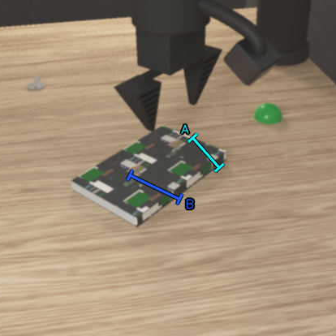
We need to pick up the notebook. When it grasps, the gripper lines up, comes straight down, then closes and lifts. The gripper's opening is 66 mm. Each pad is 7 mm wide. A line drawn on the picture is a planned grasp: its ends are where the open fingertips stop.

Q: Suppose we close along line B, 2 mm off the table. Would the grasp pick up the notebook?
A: No.
